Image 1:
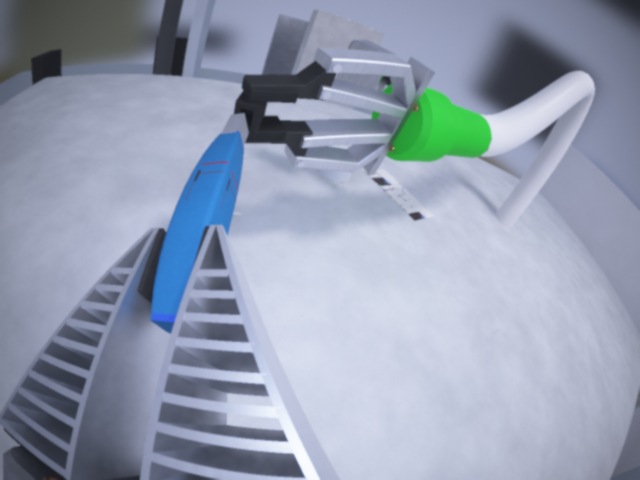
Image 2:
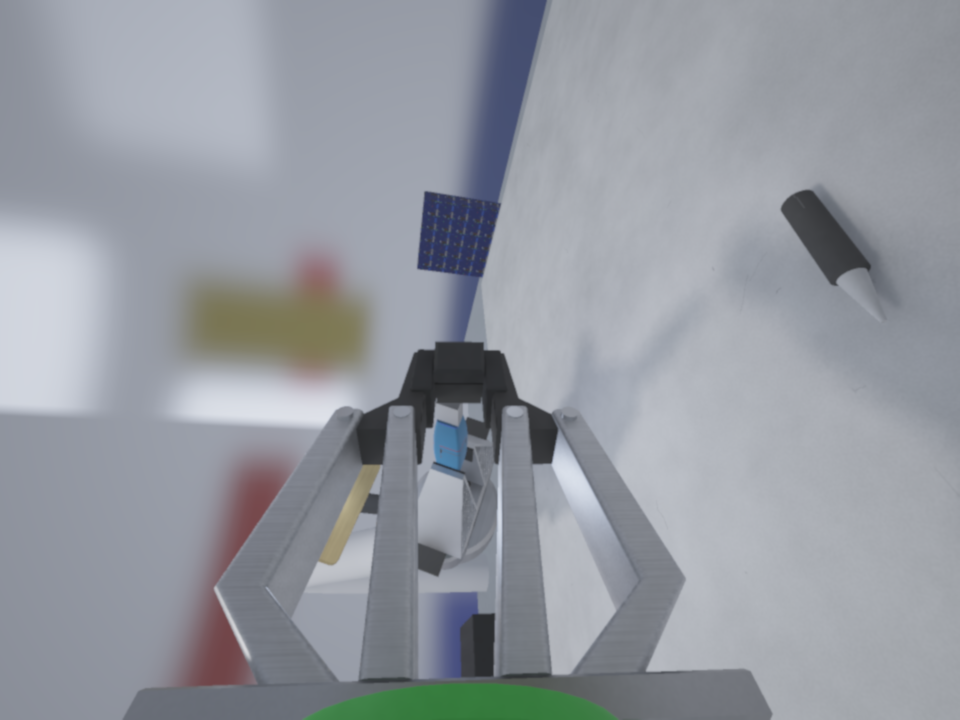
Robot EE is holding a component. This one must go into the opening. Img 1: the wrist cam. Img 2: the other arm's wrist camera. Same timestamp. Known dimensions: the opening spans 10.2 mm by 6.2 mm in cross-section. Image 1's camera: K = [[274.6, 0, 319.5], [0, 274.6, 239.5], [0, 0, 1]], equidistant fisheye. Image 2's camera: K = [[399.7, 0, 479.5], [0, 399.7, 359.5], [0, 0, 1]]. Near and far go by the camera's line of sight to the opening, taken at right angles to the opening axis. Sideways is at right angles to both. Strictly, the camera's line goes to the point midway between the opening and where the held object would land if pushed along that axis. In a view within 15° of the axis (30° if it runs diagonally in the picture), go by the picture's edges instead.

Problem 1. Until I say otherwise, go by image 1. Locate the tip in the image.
[240, 123]
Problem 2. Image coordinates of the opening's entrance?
[245, 119]
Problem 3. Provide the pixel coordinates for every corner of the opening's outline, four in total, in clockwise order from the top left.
[240, 108], [253, 111], [250, 129], [237, 126]
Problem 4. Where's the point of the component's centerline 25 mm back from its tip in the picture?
[225, 158]
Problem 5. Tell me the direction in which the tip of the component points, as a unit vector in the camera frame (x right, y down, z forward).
[-0.01, -0.80, 0.60]
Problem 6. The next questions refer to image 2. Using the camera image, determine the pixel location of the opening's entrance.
[459, 388]
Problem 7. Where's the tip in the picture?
[449, 400]
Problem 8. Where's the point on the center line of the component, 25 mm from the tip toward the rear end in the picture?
[450, 426]
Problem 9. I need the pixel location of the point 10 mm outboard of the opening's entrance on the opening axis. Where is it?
[458, 399]
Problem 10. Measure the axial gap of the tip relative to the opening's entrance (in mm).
11.1
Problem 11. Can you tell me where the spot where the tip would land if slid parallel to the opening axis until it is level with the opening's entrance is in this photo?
[448, 388]
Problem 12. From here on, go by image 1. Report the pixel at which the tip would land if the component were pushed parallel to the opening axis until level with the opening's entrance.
[246, 111]
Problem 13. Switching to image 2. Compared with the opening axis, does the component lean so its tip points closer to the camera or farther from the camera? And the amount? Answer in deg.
3° farther
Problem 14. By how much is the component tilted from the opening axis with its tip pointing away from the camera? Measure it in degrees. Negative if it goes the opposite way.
3
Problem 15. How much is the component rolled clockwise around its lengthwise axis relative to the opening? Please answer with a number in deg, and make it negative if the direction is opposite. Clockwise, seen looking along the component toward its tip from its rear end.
-20
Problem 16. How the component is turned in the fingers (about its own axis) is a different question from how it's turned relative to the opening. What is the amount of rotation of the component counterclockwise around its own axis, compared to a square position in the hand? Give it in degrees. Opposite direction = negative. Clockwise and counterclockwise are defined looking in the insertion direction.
0
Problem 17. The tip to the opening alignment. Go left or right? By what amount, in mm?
3.9 mm right
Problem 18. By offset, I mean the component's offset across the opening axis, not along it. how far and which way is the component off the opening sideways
3.9 mm left
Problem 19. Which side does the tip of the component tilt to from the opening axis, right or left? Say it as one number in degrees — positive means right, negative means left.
0
